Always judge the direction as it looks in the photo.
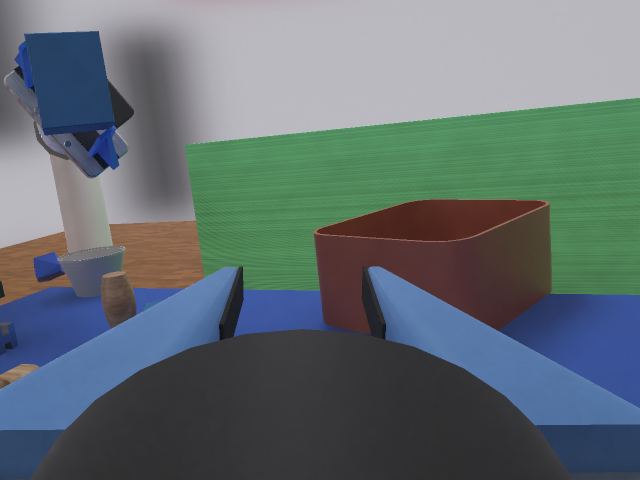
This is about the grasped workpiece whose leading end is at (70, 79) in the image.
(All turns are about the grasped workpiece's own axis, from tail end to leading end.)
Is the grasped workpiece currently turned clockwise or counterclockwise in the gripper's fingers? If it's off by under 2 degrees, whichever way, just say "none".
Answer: Clockwise
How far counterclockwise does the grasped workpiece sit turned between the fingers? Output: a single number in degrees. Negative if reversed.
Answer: -32
